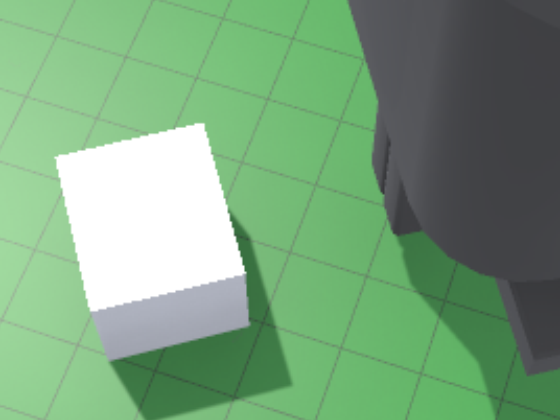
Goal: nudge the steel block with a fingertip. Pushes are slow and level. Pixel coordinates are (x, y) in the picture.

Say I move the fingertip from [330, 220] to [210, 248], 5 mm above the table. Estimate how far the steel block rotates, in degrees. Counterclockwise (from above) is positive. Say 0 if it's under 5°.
0

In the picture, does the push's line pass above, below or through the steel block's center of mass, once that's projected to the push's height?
Through it
